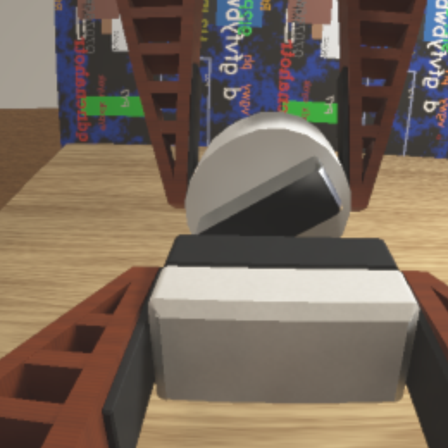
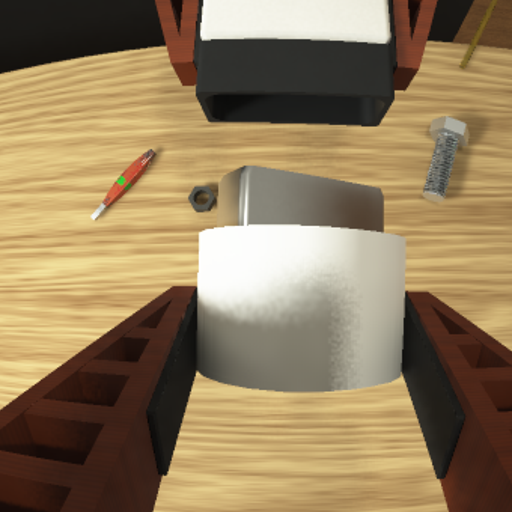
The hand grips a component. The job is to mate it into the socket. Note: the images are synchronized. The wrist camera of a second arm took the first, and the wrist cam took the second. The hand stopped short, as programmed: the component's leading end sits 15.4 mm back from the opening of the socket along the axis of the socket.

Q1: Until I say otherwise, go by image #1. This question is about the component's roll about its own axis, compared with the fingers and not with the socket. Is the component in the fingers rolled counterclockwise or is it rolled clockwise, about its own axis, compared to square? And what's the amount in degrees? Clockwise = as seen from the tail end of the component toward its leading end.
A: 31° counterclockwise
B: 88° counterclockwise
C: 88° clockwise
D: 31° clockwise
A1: D

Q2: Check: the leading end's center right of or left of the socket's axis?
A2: Left

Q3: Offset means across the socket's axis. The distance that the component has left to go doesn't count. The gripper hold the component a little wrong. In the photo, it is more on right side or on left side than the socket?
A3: Left side
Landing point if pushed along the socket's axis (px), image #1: (268, 256)
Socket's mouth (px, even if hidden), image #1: (279, 282)
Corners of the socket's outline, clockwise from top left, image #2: (202, 94), (388, 99), (373, 124), (213, 121)
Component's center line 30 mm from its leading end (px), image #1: (267, 181)
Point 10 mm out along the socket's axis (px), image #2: (293, 159)
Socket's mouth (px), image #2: (294, 109)
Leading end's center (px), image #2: (305, 181)
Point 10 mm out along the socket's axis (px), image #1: (277, 258)
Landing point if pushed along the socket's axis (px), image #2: (306, 99)

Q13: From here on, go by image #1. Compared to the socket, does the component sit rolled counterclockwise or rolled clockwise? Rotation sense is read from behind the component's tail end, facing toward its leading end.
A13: Clockwise

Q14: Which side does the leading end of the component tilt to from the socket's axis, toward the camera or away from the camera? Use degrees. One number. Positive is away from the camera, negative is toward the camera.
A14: 0

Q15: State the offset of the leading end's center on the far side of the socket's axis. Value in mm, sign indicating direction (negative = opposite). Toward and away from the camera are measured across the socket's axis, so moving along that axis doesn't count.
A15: -5.0

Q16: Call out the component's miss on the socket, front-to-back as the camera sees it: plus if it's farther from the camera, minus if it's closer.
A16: -5.0 mm
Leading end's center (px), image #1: (267, 224)
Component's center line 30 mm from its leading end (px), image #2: (300, 355)

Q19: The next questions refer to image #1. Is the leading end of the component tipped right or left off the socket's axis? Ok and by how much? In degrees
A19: 0°
